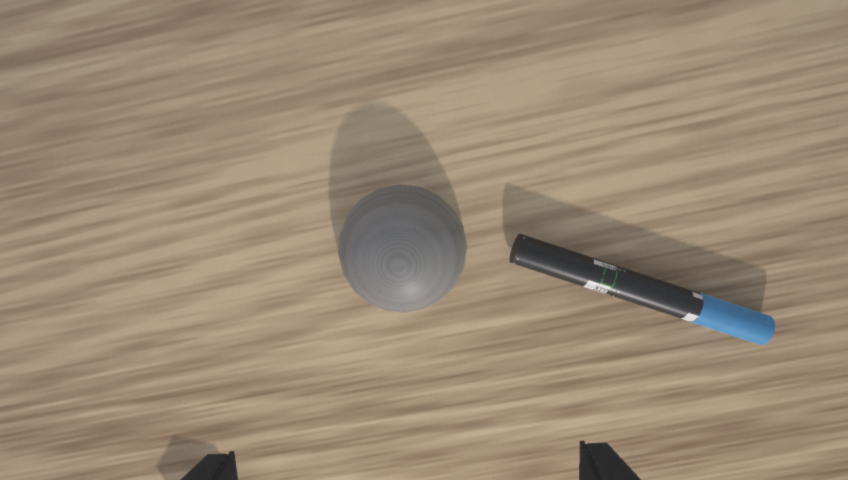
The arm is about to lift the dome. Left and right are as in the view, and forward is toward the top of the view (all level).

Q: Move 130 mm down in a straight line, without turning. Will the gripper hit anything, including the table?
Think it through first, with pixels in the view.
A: Path of the gripper's tip: [406, 466] to [421, 288]
Height above the table: 183 mm to 54 mm
Nothing is in the way.
Answer: No
